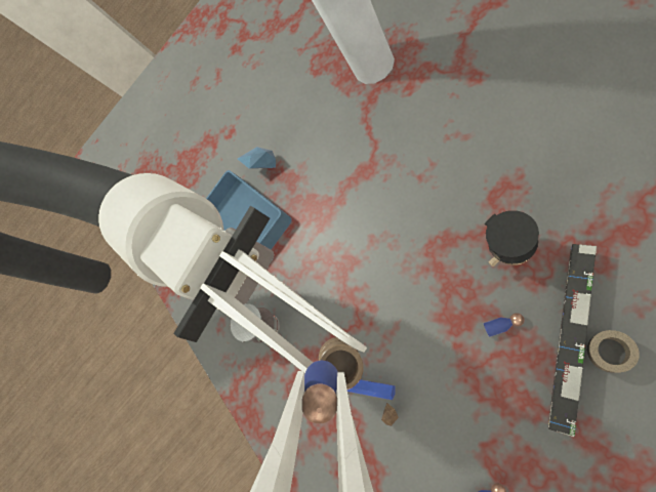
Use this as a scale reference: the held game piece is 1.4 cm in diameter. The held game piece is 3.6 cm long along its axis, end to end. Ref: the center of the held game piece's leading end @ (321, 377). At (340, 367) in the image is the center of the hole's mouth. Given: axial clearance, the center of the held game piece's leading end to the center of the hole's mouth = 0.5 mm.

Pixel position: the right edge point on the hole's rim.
(358, 367)
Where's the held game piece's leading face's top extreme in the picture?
(321, 361)
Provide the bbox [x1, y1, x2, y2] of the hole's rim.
[323, 350, 358, 385]
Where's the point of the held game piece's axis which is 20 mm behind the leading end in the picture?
(320, 393)
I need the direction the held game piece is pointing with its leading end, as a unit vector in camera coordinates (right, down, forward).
[0.01, 0.02, 1.00]
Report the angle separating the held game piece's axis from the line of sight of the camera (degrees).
16
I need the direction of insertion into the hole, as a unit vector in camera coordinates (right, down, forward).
[-0.01, 0.08, 1.00]
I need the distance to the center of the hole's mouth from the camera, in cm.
17.7 cm
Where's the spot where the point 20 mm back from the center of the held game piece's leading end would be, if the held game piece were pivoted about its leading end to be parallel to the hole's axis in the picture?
(321, 390)
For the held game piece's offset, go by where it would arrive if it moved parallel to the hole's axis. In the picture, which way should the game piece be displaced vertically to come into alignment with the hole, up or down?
Up
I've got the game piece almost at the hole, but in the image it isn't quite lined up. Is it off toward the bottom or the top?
bottom
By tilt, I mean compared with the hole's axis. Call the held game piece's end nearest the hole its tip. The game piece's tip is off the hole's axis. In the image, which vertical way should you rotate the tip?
Down
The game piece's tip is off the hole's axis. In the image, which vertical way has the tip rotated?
Up
